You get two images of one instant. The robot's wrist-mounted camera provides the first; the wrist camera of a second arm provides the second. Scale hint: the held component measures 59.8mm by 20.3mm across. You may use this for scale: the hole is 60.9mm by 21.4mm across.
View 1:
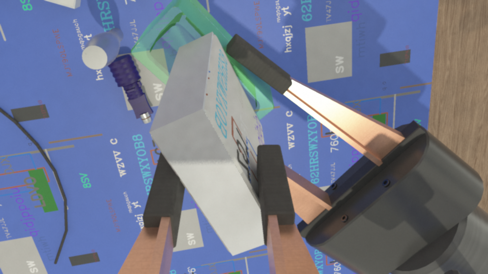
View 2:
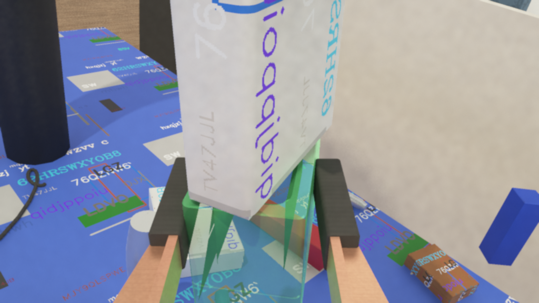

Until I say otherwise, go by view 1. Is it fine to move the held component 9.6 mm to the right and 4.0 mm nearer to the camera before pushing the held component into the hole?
No. That move goes the wrong way. Turn the held component 18° anticlockwise, as seen from its rear end. Move the held component 9.6 mm to the left and 4.0 mm nearer to the camera. Then guide it straight in.

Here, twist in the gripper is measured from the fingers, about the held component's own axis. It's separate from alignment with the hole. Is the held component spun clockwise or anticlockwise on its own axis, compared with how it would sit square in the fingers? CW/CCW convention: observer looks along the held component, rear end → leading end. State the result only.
Anticlockwise
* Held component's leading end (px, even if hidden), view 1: [222, 90]
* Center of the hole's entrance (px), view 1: [205, 80]
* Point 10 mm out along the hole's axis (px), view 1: [204, 88]
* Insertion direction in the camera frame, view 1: [-0.02, -0.51, 0.86]
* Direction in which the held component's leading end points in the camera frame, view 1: [-0.03, -0.50, 0.87]
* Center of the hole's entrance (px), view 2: [265, 142]
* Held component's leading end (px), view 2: [269, 157]
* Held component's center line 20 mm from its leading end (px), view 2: [270, 98]
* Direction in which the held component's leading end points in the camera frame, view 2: [-0.02, 0.85, 0.53]
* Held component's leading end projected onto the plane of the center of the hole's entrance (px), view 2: [269, 159]
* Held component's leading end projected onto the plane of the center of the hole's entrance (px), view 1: [223, 90]
